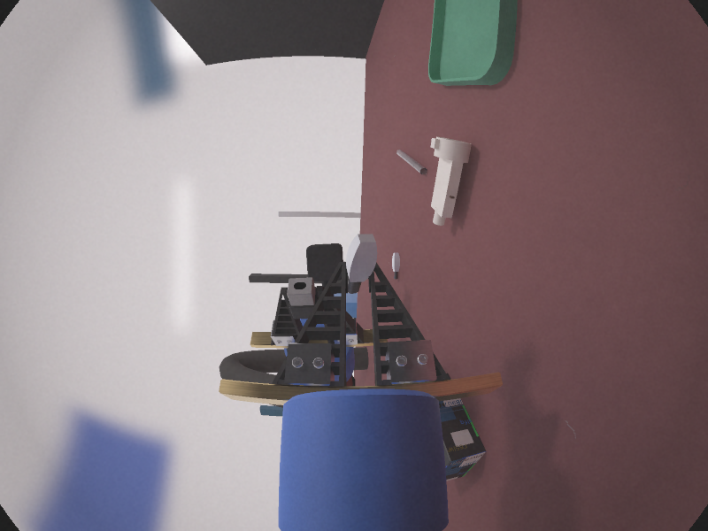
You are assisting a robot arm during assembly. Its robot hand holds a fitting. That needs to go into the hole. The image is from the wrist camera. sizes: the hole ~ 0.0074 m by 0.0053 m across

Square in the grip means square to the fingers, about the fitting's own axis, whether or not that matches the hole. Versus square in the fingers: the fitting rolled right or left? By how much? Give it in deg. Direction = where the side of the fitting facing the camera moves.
Right, 12°
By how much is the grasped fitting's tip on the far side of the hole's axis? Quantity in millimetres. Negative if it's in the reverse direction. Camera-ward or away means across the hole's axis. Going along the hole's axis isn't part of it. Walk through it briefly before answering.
Leading end at (352, 290), hole at (299, 285)
Gap along the axis ≈ 7.7 mm
Pushed straight in, it lands at (353, 299)
Its miss has a component of 22.8 px towards the camera
Scale that way ≈ 1.42 px/mm
Offset = 22.8 / 1.42 = 16.1 mm
=> -16.1
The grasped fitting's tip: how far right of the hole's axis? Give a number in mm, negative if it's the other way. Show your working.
Leading end at (352, 290), hole at (299, 285)
Gap along the axis ≈ 7.7 mm
Pushed straight in, it lands at (353, 299)
Its miss has a component of 49.9 px right
Scale that way ≈ 1.79 px/mm
Offset = 49.9 / 1.79 = 27.9 mm
=> 27.9
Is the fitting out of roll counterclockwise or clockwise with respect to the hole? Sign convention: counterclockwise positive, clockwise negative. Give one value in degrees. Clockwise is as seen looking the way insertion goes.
10
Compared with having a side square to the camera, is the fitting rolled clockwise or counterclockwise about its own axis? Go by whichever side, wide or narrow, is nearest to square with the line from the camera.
Counterclockwise
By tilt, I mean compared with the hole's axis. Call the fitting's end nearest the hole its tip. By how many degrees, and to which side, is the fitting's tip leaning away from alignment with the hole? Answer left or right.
11 degrees, left
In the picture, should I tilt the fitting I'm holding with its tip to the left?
No
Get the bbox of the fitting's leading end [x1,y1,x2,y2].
[347, 287, 358, 293]
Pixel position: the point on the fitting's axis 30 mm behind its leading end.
(363, 248)
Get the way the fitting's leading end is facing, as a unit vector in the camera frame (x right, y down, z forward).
[-0.17, 0.68, 0.72]
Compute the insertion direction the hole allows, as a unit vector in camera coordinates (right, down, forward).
[0.03, 0.68, 0.73]
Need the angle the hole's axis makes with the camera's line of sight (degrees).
40°
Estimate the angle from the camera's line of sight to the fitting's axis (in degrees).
39°
